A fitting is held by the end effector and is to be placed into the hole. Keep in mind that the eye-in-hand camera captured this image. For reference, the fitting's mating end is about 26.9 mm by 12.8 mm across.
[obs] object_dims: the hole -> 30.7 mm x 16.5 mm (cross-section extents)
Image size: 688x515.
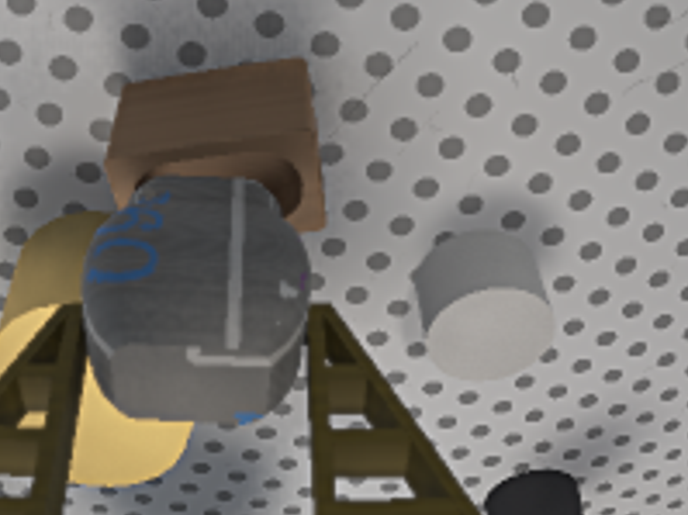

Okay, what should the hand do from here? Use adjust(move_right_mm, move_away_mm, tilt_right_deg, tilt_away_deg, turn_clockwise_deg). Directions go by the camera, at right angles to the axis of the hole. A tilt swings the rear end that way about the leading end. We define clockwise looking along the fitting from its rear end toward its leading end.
adjust(2.2, 0.4, 0, 0, -13)
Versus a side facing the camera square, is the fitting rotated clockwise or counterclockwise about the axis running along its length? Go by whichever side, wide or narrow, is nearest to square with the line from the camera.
counterclockwise
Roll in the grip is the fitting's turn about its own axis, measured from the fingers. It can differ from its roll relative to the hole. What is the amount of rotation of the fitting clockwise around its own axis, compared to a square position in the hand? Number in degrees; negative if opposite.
+3
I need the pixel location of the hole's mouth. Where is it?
(217, 195)
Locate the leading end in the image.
(204, 202)
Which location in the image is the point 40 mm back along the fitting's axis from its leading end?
(191, 372)
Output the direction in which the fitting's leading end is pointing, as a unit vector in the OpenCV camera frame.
[0.00, -0.72, 0.69]
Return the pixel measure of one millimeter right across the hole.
5.6
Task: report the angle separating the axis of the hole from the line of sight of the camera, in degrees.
37°
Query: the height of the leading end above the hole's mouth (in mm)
2.9 mm
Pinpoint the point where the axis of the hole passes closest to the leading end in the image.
(217, 204)
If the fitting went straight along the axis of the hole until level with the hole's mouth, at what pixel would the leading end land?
(205, 192)
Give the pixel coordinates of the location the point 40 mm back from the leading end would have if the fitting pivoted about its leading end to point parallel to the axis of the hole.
(192, 372)
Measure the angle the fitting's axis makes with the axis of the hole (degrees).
0°
